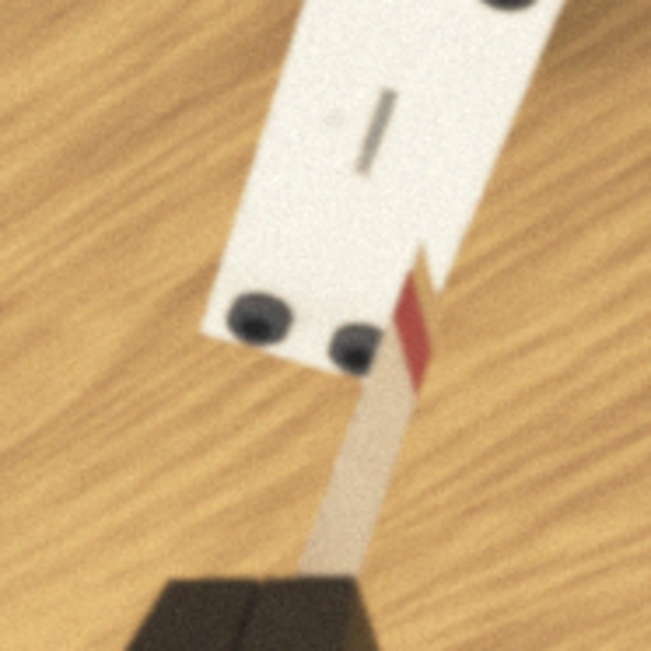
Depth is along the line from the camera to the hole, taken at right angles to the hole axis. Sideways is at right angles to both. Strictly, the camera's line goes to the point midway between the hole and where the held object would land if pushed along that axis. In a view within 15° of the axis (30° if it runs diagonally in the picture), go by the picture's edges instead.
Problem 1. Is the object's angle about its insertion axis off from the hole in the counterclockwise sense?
Yes.
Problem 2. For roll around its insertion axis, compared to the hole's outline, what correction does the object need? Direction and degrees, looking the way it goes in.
Clockwise 26°
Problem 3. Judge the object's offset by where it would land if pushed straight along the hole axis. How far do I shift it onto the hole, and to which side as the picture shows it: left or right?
9.0 mm to the left
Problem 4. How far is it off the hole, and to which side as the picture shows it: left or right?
9.0 mm to the right
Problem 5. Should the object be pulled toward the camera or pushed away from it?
pulled
